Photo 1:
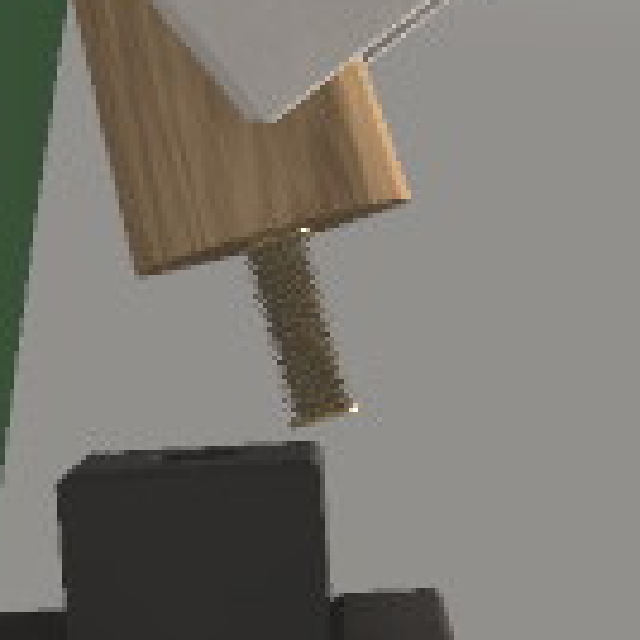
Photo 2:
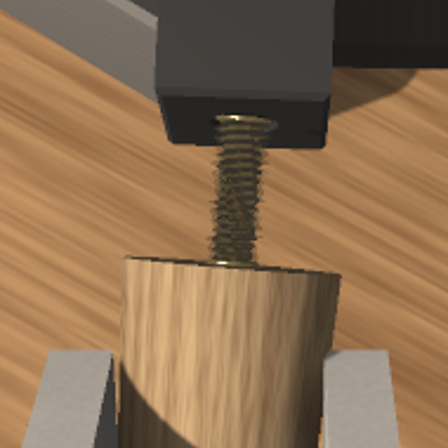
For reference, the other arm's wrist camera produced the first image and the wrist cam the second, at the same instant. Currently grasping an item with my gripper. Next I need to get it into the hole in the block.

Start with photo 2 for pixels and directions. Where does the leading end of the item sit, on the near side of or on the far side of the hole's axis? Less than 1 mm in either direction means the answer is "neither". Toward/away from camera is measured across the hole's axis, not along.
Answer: Near side
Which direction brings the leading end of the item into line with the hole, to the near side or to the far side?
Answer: Far side
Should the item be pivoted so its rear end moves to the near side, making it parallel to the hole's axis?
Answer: Yes
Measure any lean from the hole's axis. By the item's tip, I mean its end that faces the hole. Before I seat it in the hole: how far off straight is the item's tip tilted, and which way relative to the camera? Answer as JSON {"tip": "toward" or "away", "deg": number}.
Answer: {"tip": "toward", "deg": 13}
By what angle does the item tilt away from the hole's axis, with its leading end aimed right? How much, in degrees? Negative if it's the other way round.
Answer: 2
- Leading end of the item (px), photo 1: [324, 419]
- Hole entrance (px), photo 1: [196, 456]
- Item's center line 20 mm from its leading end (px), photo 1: [257, 182]
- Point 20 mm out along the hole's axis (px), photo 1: [182, 210]
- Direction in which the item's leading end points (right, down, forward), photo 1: [0.27, 0.95, 0.15]
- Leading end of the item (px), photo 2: [244, 117]
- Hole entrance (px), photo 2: [244, 123]
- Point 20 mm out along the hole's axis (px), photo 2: [236, 302]
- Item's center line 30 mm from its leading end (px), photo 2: [221, 405]
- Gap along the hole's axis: 2.4 mm
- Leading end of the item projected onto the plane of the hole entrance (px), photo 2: [245, 95]
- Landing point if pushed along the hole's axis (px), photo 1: [326, 449]
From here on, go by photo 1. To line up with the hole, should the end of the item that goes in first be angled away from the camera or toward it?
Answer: away
